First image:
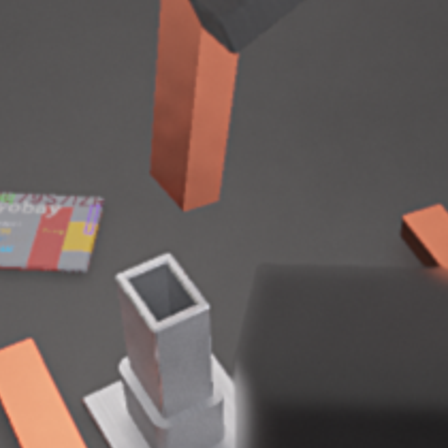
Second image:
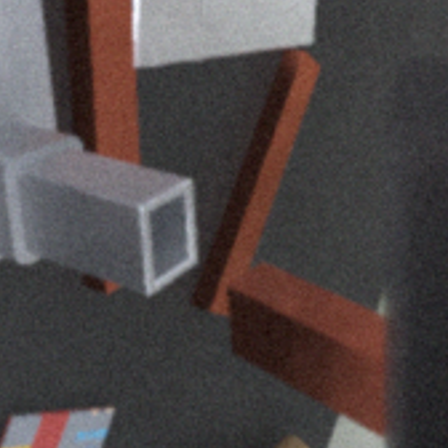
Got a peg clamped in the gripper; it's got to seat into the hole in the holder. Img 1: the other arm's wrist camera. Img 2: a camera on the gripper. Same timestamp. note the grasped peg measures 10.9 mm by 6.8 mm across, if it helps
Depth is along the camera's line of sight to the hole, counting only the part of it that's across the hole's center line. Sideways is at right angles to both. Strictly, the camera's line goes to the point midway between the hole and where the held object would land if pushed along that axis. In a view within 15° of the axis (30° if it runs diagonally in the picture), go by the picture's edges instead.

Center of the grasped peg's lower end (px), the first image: (183, 187)
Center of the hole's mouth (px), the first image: (161, 290)
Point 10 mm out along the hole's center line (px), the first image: (157, 251)
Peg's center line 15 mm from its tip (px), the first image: (191, 111)
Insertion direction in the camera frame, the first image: [-0.01, 0.67, 0.74]
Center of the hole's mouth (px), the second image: (172, 236)
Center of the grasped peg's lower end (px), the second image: (247, 306)
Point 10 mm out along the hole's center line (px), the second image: (222, 252)
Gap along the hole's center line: 20 mm
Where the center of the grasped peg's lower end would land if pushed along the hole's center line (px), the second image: (140, 270)
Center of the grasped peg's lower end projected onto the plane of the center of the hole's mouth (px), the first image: (189, 267)
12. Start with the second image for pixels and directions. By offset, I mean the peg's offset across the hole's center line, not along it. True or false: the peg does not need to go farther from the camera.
False
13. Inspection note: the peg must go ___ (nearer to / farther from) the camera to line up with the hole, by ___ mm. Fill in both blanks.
Farther from, 4 mm
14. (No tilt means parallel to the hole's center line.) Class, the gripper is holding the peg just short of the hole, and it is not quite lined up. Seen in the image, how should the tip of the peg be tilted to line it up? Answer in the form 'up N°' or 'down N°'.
down 6°
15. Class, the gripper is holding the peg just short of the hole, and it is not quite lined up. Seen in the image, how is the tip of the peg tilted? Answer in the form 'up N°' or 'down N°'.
up 6°
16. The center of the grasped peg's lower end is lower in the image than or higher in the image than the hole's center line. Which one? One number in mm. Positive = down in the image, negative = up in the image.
6
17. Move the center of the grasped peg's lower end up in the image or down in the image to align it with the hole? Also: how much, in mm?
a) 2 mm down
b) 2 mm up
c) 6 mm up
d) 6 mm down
c
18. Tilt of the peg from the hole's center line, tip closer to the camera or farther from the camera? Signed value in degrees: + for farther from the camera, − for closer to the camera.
6
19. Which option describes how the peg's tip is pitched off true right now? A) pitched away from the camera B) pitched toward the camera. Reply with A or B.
A
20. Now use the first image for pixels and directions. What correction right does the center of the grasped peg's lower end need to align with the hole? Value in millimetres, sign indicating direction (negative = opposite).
-5
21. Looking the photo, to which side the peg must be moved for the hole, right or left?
Left
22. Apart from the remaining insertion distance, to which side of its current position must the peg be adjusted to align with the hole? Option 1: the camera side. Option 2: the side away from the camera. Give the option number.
1
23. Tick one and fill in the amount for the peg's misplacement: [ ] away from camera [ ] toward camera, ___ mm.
Away from camera, 5 mm
